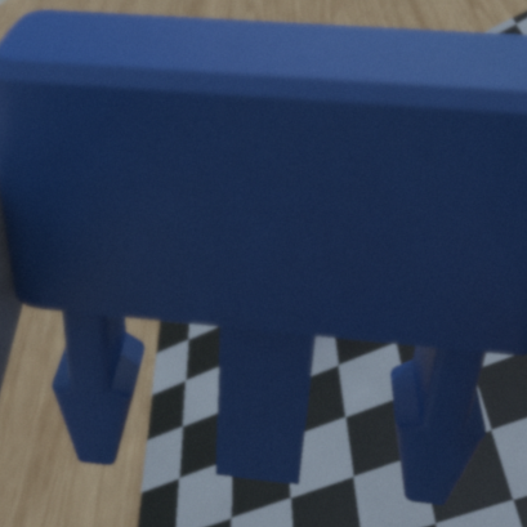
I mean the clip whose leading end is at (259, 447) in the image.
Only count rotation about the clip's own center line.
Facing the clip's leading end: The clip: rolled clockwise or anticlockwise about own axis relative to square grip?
anticlockwise
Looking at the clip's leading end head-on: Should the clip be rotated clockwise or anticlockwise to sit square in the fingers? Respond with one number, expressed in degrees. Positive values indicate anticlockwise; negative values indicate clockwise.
-8
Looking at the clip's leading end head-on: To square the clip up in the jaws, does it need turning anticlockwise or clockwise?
clockwise
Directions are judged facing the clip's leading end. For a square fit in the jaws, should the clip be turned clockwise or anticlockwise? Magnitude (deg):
8 degrees clockwise
